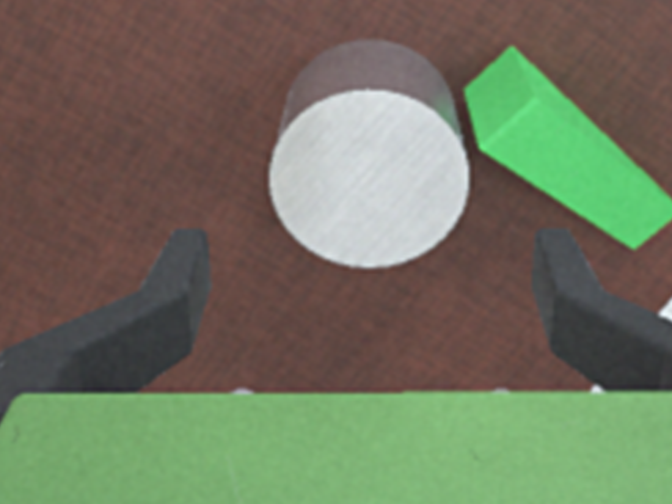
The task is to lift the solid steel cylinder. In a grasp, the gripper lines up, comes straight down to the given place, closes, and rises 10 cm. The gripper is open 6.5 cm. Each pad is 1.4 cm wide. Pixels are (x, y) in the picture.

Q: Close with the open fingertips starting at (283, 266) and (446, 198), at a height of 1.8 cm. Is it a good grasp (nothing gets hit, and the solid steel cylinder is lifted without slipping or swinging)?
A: No.
